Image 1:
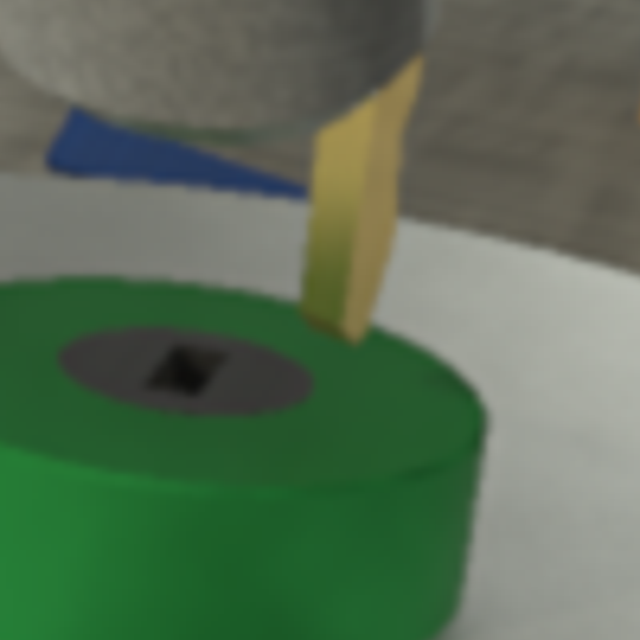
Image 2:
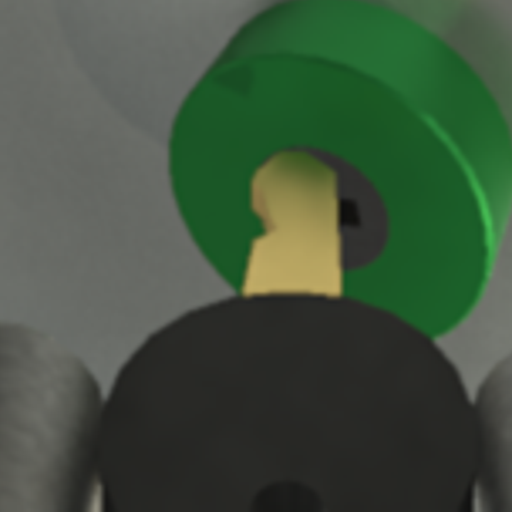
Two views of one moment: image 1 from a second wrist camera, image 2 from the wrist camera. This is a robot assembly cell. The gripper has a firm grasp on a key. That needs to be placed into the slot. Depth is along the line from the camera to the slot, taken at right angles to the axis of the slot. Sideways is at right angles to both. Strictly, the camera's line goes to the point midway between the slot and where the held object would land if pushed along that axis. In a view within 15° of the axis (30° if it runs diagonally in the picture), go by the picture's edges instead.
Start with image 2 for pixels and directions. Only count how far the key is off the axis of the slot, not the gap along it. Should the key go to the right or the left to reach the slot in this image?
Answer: The right

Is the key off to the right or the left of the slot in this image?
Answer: The left

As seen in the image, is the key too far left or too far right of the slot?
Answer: Too far left

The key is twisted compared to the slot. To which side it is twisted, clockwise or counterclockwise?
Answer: Clockwise

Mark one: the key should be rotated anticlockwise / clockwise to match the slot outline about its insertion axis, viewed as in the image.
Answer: anticlockwise

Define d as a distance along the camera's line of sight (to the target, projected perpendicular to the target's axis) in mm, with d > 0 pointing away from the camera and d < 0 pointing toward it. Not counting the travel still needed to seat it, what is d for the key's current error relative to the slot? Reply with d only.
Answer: -6.5

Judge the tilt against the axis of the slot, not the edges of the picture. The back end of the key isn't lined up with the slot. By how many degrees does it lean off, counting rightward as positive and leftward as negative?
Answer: +16°

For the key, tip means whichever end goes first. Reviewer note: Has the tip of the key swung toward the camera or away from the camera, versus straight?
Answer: The tip has swung 17° away from the camera.
